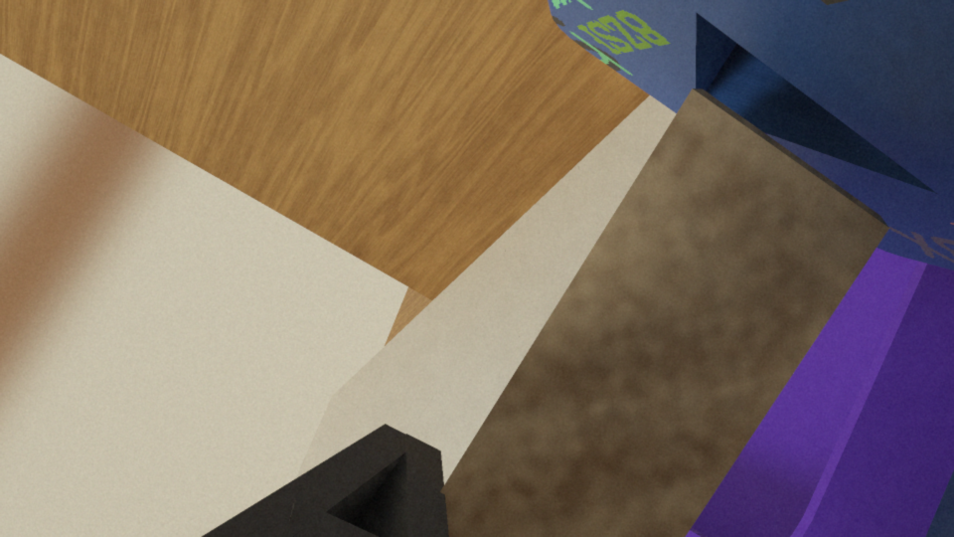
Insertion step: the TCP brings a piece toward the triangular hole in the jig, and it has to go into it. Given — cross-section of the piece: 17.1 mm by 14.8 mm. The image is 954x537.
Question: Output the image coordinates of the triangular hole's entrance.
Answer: [771, 108]

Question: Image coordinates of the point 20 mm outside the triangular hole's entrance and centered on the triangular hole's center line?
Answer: [616, 347]

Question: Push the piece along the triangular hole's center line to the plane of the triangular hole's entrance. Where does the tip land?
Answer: [782, 114]

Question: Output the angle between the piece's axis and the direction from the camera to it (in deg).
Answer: 77

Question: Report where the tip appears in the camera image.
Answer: [758, 150]

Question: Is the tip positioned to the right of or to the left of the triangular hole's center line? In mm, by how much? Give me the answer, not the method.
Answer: 1 mm right

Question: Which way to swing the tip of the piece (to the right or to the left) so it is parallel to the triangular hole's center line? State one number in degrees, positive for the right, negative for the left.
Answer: 0

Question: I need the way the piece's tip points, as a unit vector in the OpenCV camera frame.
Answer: [0.52, -0.85, -0.08]

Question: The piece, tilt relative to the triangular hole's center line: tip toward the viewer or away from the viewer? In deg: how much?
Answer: 0°

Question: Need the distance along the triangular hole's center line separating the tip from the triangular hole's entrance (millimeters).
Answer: 3

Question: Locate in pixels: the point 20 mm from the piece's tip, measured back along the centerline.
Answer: [606, 389]
